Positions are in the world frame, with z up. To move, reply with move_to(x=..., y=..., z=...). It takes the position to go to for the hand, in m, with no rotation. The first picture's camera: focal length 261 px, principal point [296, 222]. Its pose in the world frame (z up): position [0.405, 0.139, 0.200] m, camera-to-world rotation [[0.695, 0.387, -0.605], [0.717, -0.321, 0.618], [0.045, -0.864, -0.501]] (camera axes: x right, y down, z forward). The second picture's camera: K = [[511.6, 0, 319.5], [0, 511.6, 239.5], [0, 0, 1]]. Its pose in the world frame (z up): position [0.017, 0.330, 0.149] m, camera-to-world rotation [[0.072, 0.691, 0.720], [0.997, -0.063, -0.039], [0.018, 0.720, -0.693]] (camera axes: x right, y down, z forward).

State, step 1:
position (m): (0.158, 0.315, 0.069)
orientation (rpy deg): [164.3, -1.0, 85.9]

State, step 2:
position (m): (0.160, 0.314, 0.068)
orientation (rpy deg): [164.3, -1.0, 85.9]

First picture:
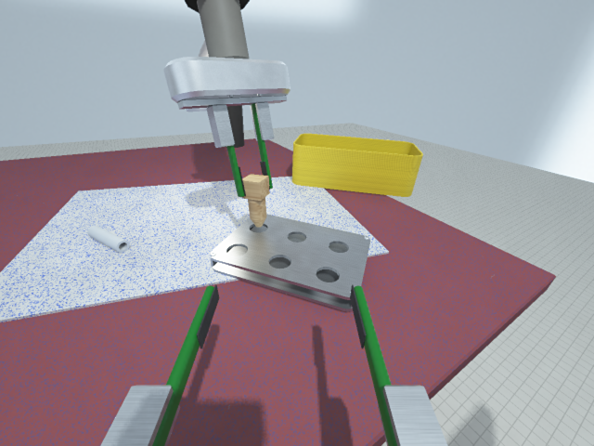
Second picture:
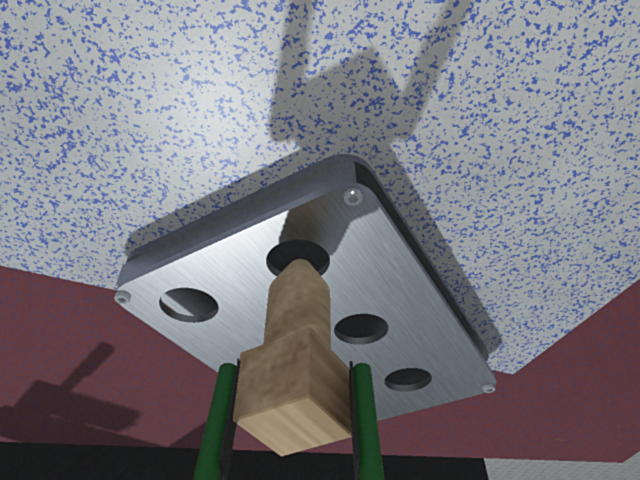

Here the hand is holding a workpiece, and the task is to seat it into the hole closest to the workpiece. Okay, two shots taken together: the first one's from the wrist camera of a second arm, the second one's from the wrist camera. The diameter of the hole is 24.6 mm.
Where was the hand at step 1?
(0.158, 0.315, 0.069)
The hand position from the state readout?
(0.160, 0.314, 0.068)
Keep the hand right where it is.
move_to(x=0.160, y=0.314, z=0.068)
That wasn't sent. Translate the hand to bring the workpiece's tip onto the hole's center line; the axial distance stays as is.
move_to(x=0.160, y=0.313, z=0.068)
